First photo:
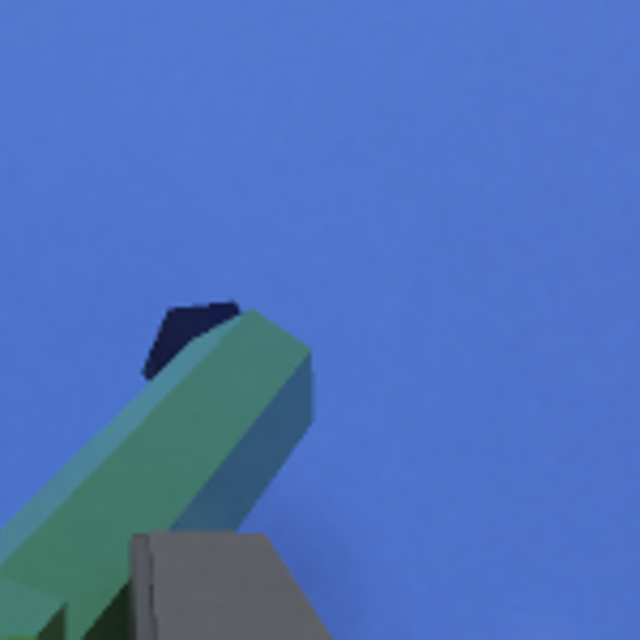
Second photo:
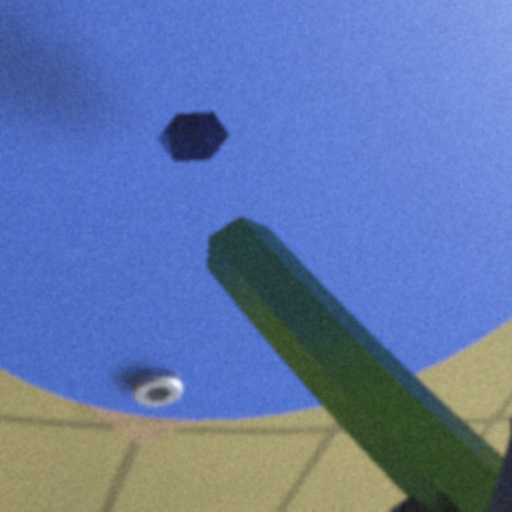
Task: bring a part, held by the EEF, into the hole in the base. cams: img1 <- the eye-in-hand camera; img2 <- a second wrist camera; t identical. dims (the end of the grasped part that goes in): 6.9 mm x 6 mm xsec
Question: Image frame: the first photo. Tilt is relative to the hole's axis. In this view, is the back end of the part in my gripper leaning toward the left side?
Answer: Yes
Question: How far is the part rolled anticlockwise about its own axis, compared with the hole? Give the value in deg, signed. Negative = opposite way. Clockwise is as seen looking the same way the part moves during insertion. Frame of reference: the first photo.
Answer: 24
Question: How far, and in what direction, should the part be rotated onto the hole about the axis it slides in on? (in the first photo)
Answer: 24 degrees clockwise
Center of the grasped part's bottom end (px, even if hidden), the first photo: (254,378)
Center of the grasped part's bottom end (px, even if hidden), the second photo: (235,244)
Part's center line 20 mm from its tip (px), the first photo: (162,486)
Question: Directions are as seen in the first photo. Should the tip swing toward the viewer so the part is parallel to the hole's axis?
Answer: Yes
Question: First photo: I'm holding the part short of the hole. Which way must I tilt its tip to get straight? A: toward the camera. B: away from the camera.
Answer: A
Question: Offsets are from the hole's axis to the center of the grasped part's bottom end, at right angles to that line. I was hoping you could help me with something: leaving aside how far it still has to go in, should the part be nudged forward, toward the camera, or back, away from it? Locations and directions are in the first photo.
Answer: back
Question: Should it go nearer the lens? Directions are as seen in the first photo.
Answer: No
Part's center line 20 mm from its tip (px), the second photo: (356,378)
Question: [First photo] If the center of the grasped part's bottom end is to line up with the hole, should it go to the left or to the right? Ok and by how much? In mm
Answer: Left, 2.1 mm
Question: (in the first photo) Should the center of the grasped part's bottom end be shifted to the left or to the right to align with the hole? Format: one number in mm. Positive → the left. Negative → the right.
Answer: 2.1
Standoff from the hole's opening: 12.1 mm
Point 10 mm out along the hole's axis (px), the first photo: (224,426)
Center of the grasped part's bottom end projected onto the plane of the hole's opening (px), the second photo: (208,157)
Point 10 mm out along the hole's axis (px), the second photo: (214,208)
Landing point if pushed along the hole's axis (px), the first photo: (232,308)
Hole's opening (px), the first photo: (208,364)
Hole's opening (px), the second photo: (193,137)
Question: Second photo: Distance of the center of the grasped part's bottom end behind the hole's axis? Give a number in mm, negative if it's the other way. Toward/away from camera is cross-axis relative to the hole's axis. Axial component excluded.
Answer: 3.1
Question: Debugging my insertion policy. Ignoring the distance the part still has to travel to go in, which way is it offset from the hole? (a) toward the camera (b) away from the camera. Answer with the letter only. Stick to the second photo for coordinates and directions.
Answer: b
